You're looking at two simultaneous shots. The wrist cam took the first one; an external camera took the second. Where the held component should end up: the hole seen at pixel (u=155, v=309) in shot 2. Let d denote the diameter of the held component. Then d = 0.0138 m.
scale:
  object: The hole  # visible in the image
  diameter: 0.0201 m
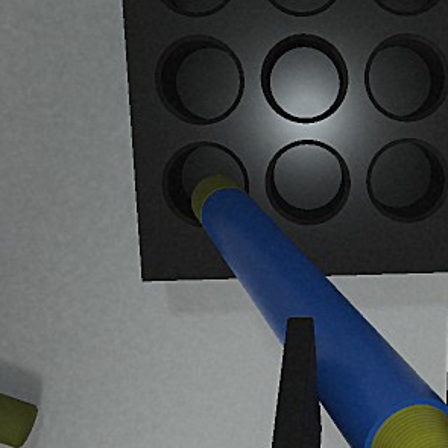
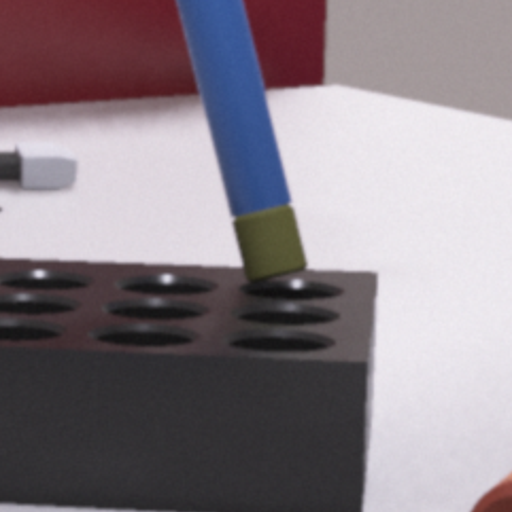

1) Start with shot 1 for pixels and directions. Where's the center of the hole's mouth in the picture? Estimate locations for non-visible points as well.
(304, 79)
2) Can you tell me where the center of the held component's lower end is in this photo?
(217, 199)
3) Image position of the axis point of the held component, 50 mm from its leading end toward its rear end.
(262, 257)
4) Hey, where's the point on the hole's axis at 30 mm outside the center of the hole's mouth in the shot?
(304, 73)
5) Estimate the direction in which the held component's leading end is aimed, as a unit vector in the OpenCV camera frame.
[-0.36, -0.33, 0.87]
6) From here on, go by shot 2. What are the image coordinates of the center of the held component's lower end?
(278, 276)
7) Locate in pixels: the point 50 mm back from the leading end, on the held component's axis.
(222, 55)
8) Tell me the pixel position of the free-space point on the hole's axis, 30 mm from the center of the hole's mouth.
(159, 168)
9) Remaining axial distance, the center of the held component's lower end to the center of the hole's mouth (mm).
2 mm
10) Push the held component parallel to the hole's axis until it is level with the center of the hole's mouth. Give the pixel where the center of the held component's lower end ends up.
(277, 286)
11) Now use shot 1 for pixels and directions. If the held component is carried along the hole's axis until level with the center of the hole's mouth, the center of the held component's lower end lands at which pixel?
(217, 199)
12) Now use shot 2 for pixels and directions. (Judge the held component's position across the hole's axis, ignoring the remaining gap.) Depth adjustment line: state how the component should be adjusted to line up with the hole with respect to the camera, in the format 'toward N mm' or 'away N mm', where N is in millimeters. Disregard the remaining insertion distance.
toward 29 mm
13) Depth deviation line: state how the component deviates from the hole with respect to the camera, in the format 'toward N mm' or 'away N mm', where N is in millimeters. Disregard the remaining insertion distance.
away 29 mm
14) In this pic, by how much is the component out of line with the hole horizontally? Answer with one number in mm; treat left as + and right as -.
-26 mm
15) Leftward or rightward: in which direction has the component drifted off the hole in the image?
Rightward
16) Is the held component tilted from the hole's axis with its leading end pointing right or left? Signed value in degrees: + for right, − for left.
+16
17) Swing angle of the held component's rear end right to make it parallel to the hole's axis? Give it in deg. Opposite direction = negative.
+16
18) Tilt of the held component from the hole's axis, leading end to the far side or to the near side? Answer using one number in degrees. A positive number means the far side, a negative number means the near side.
-11
